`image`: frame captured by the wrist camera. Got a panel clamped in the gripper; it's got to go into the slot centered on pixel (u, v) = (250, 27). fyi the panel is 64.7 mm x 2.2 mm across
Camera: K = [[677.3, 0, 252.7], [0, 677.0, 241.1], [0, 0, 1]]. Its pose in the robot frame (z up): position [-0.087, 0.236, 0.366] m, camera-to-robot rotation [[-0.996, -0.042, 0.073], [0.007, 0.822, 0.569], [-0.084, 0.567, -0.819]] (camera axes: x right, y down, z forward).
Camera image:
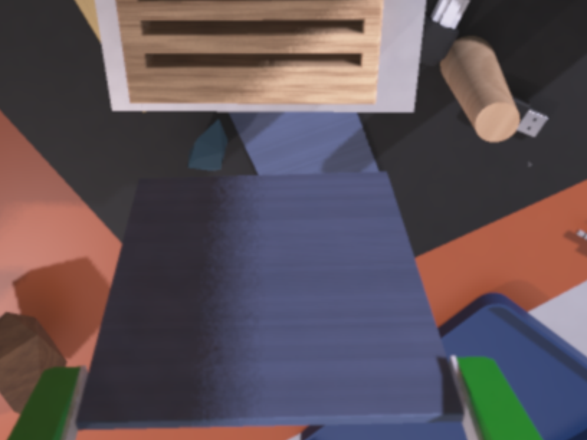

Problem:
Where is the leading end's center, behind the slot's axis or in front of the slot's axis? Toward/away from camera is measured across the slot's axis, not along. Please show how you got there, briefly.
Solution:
Leading end at [262, 178], slot at [250, 27]
Gap along the axis ≈ 47.6 mm
Pushed straight in, it lands at [273, 105]
Its miss has a component of 71.5 px away from the viewer
Scale that way ≈ 3.11 px/mm
Offset = 71.5 / 3.11 = 23.0 mm
=> behind
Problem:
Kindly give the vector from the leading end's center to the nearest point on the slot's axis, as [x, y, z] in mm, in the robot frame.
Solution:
[6.9, -24.8, 0.0]
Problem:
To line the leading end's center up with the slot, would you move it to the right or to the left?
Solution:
left
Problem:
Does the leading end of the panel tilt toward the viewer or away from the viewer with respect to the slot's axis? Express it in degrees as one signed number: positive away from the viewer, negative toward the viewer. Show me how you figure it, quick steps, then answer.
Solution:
Leading end at [262, 178]
50 mm back along its center line: [265, 303]
If it were straight, that would be at [244, 299]
The difference has a component of 0.7 px away from the viewer
At about 3.81 px/mm, that's 0.7 / 3.81 = 0.2 mm
Its back end leans asin(0.2 / 50) = 0° that way
=> 0
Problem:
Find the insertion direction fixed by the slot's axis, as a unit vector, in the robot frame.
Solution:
[0.00, 0.00, -1.00]
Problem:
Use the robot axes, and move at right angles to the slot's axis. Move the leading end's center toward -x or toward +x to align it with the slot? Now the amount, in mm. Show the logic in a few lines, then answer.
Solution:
Move to the right ≈ -11.6 mm, along [-0.98, 0.19, 0.00]
Move away from the viewer ≈ -23.0 mm, along [0.19, 0.98, 0.00]
x: -11.6 × -0.98 + -23.0 × 0.19 = 7.0 mm
=> +x, 7.0 mm
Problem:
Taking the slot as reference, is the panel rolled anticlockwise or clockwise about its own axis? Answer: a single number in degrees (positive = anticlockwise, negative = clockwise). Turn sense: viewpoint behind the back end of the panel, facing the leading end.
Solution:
0
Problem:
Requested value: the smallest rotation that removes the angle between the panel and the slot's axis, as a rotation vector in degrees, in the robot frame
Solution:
[1, 5, 0]
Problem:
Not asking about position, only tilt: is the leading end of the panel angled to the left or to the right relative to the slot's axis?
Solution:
left
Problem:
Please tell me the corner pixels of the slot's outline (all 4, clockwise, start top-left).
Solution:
[140, 20], [363, 19], [363, 34], [142, 34]
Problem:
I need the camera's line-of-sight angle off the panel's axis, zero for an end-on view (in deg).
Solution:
31 degrees
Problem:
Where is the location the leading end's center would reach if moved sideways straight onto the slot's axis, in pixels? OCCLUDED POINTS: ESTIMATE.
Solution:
[233, 87]
